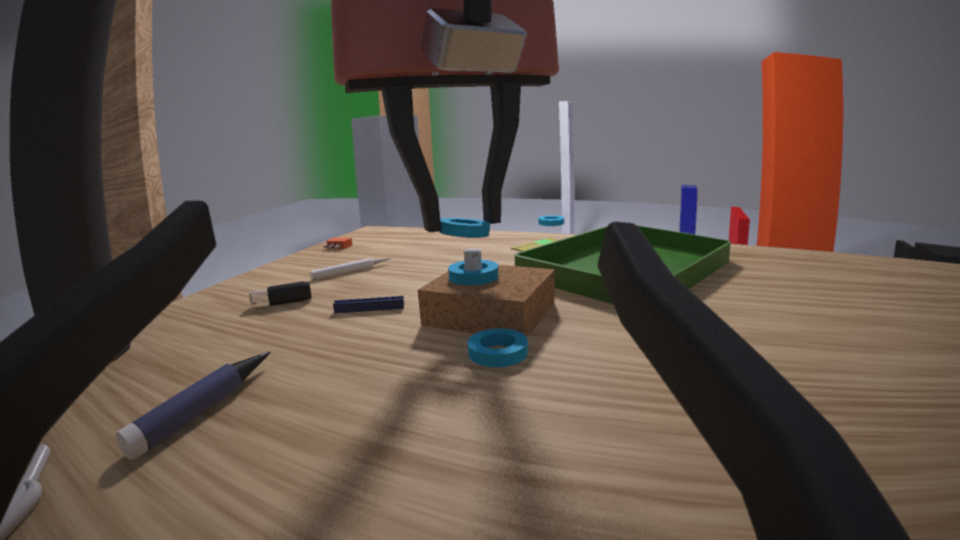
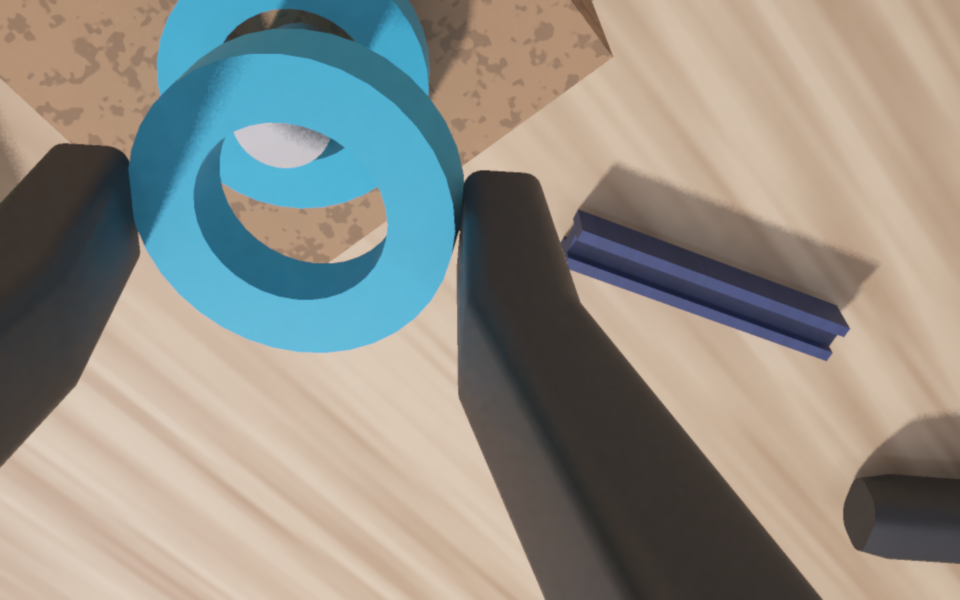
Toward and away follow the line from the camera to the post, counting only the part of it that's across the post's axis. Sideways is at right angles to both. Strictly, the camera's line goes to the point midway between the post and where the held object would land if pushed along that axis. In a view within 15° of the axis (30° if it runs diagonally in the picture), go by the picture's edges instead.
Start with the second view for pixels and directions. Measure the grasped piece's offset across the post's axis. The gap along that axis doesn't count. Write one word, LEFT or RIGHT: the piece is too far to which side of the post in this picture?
RIGHT
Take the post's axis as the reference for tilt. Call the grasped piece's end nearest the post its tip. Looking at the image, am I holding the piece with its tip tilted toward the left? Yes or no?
No
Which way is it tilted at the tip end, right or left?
right
